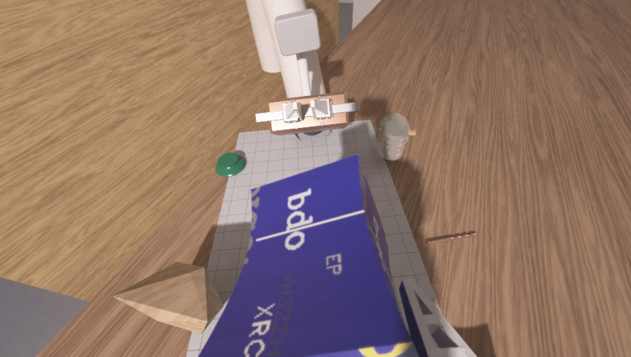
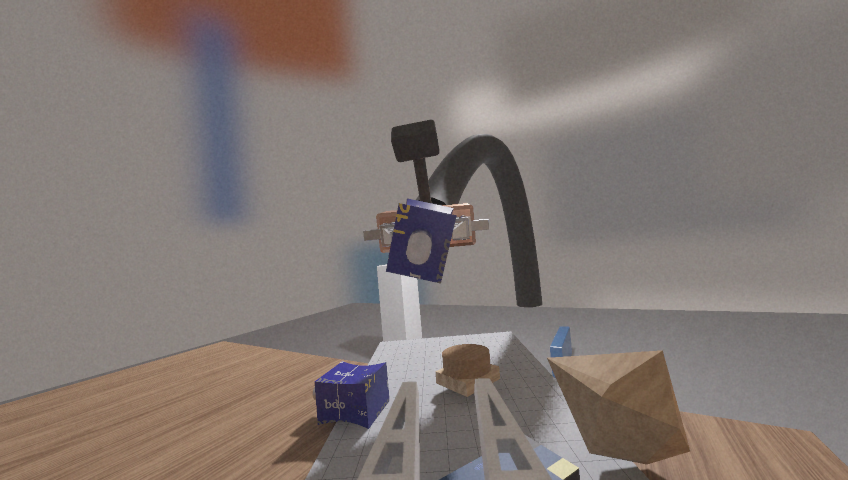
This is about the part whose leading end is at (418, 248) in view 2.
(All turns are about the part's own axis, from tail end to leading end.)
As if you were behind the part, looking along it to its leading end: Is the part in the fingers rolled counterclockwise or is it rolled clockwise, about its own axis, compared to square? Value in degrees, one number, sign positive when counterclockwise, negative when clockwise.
18
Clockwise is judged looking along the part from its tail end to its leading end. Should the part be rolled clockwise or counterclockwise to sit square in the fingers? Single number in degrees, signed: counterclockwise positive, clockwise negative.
-18
